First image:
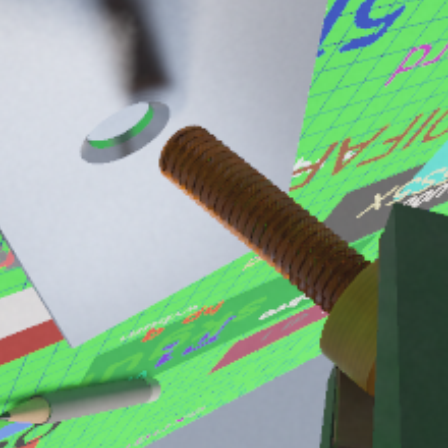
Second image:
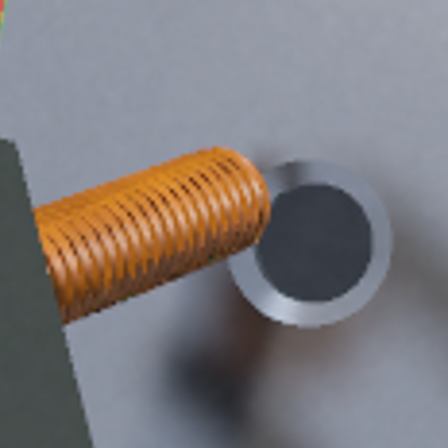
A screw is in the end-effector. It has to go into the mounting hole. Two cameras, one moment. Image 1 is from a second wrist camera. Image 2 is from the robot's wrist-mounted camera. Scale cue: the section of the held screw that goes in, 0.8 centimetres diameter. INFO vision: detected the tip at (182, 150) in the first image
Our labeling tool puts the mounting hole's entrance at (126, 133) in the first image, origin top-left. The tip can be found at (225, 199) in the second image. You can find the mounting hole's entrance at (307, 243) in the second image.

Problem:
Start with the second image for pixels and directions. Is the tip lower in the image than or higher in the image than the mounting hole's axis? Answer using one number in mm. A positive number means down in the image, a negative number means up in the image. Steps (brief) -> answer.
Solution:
Tip at (225, 199), mounting hole at (307, 243)
Gap along the axis ≈ 4.3 mm
Pushed straight in, it lands at (246, 200)
Its miss has a component of 38.8 px up in the image
Scale that way ≈ 13.71 px/mm
Offset = 38.8 / 13.71 = 2.8 mm
Answer: -2.8
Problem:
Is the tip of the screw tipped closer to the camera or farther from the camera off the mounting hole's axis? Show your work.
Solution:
Tip at (225, 199)
10 mm back along its center line: (140, 232)
If it were straight, that would be at (172, 195)
The difference has a component of 33.8 px farther from the camera
At about 13.96 px/mm, that's 33.8 / 13.96 = 2.4 mm
Its back end leans asin(2.4 / 10) = 14° that way, so its tip points closer to the camera
Answer: Closer
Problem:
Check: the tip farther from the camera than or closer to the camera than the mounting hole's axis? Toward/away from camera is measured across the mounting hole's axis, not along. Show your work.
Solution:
The second image: tip at (225, 199), mounting hole at (307, 243)
The first image: tip at (182, 150), mounting hole at (126, 133)
Let g be the gap along the axis, d the offset away from the second image's camera, and s the offset downward in the second image
s ≈ -2.8 mm
In the second image it looks 5.7 mm out along the axis: 0.3 g + 0.95 d + 0.03 s = 5.7
In the first image it looks 5.1 mm out along the axis: 0.91 g + 0.01 d - 0.42 s = 5.1
Solving: g = 4.3 mm, d = 4.7 mm
Answer: Farther
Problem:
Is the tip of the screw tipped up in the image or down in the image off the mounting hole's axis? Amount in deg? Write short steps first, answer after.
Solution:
Tip at (225, 199)
10 mm back along its center line: (140, 232)
If it were straight, that would be at (172, 195)
The difference has a component of 38.8 px down in the image
At about 14.85 px/mm, that's 38.8 / 14.85 = 2.6 mm
Its back end leans asin(2.6 / 10) = 15° that way, so its tip points up in the image
Answer: Up, 15°
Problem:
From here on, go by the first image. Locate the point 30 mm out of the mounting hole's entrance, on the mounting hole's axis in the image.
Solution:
(256, 339)
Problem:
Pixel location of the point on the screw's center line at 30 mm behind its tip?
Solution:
(355, 292)
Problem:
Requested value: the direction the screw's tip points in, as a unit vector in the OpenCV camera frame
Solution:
[-0.73, -0.59, 0.35]
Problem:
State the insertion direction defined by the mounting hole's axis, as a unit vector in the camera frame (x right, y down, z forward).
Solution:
[-0.55, -0.83, 0.14]
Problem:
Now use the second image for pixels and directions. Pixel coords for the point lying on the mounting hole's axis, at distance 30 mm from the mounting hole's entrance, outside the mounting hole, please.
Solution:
(144, 239)
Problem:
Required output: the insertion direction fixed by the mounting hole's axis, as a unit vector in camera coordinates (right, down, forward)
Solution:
[0.55, -0.01, 0.84]
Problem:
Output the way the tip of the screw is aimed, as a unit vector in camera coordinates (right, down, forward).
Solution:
[0.73, -0.26, 0.64]
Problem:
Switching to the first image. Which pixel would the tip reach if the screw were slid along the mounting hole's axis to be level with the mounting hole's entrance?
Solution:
(164, 123)
